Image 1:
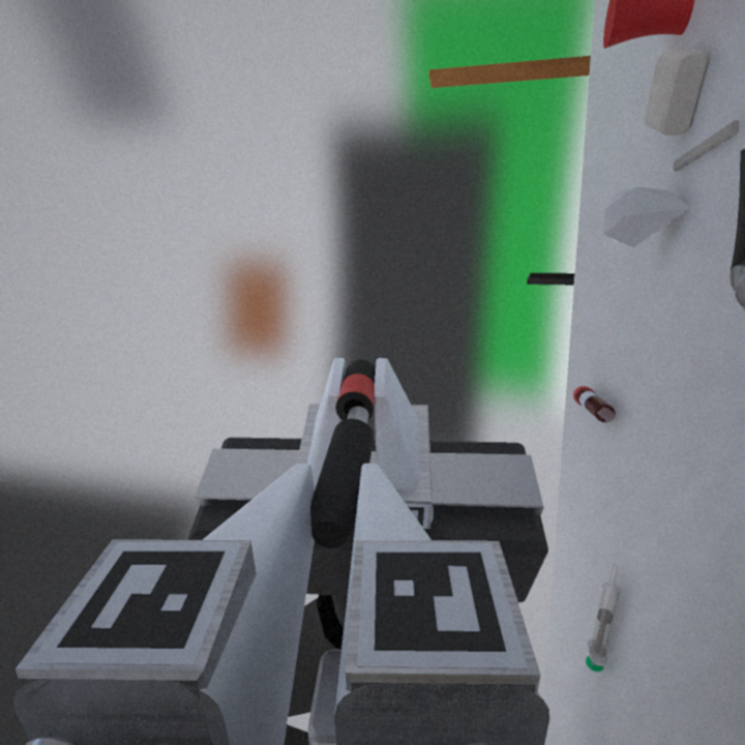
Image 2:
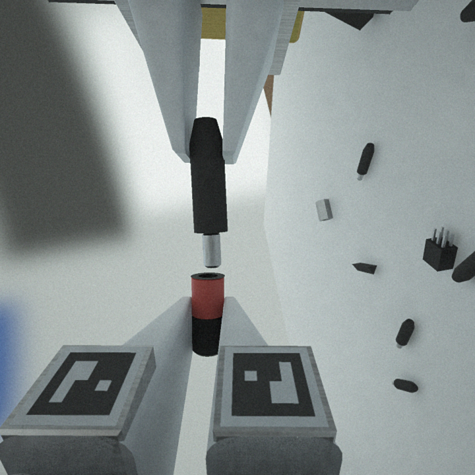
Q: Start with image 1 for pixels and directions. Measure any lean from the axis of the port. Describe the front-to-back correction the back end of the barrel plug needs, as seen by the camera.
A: Leaning toward the camera
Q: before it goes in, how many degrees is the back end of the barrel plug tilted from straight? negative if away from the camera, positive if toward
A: -2°
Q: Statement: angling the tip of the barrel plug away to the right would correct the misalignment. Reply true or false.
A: false
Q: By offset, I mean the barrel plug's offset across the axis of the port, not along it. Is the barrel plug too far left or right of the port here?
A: right
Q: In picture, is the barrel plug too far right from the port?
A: Yes
